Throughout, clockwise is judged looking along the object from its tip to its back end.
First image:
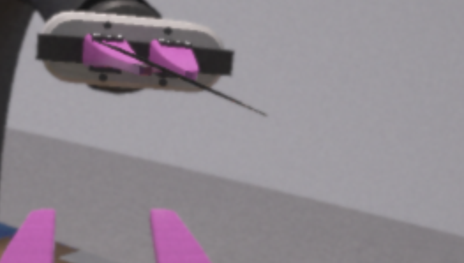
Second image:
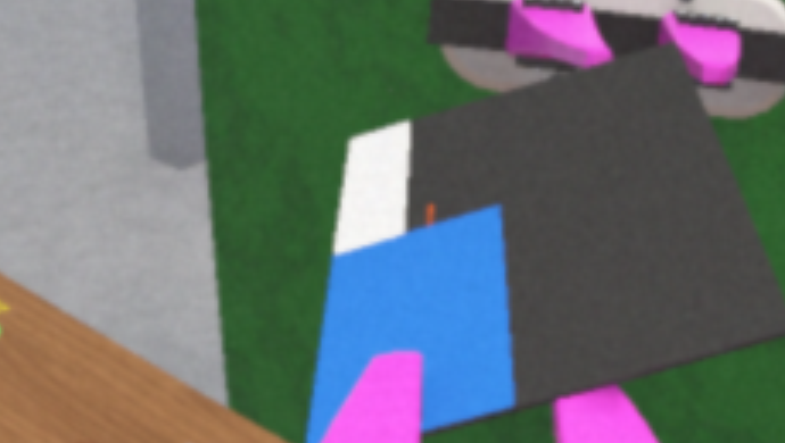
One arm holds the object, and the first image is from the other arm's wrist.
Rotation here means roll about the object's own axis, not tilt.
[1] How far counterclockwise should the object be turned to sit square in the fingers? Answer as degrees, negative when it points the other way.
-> 18.7
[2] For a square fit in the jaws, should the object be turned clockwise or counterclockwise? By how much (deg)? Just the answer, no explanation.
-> 18.7 deg counterclockwise
